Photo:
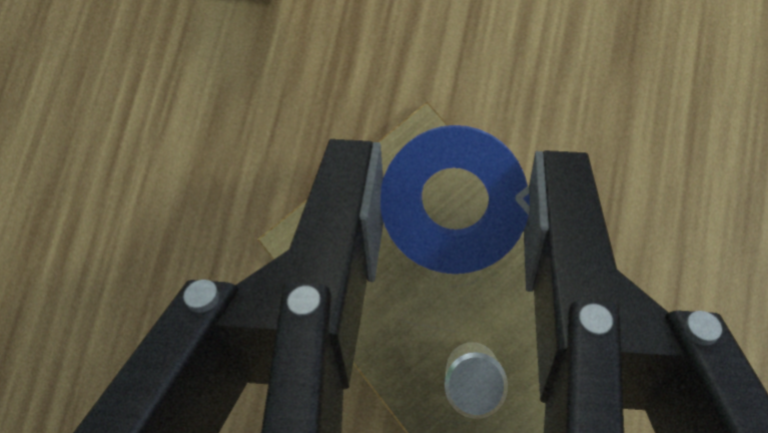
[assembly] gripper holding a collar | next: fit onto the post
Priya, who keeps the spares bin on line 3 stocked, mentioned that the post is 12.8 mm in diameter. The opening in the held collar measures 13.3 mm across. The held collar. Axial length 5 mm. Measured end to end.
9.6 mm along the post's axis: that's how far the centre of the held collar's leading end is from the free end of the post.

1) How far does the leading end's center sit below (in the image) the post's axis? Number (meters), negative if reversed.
-0.0370
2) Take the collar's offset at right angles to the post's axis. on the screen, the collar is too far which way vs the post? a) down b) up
b
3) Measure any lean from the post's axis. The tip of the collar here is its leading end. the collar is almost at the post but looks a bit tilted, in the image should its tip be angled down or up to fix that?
its tip should be angled down.
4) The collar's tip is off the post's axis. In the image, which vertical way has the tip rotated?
Up
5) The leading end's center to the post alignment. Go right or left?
Right
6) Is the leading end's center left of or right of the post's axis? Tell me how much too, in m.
Left, 0.0040 m
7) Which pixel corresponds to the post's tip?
(476, 385)
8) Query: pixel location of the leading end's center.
(455, 196)
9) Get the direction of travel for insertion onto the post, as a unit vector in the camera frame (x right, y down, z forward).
[0.03, 0.20, 0.98]
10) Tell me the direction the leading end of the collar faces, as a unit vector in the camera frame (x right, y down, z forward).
[0.08, -0.17, 0.98]
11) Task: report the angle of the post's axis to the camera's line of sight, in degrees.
8.4°
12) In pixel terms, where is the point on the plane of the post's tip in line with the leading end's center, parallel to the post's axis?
(455, 203)
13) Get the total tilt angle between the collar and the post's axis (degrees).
21.1°
